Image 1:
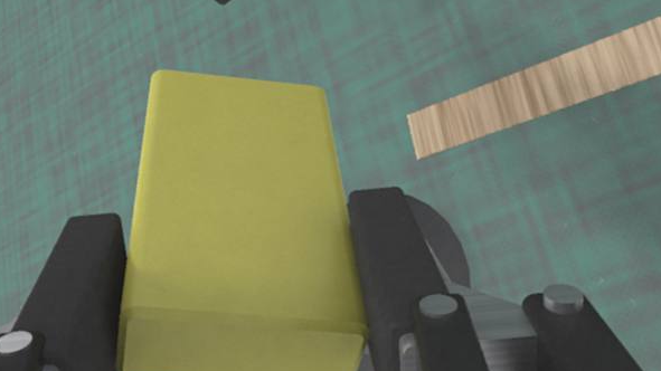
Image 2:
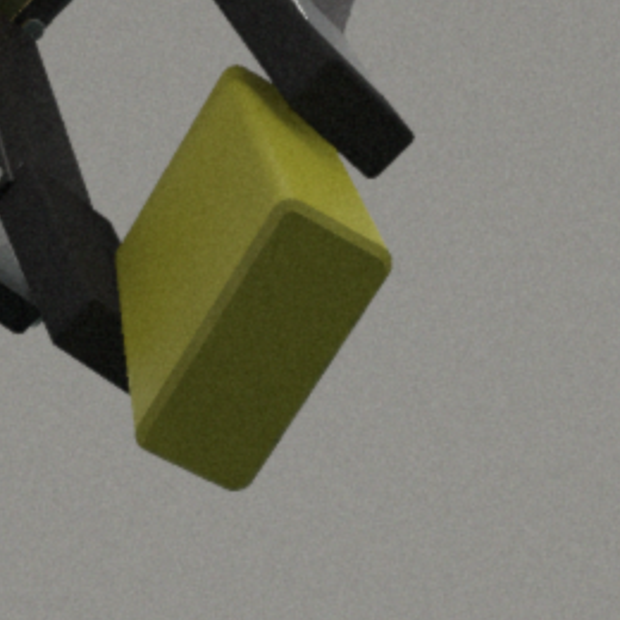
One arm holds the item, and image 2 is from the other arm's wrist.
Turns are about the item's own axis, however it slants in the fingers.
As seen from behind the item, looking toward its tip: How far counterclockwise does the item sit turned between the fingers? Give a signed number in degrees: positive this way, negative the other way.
-14
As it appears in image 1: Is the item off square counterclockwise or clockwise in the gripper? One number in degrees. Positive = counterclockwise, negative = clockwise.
-14
